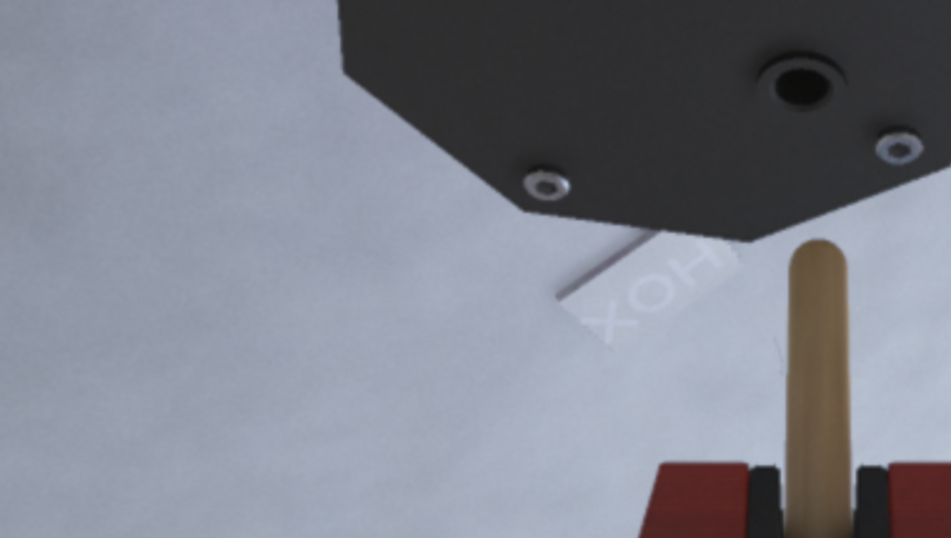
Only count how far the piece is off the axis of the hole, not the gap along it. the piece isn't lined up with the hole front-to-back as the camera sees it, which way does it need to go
back, away from the camera
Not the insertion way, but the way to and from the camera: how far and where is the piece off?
2.3 mm too close to the camera
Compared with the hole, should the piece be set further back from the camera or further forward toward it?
Further back
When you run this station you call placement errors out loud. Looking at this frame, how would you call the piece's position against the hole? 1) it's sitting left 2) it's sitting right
2
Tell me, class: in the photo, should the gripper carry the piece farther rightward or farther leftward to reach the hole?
It should carry it farther leftward.
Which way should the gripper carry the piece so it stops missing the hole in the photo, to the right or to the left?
It should carry it to the left.
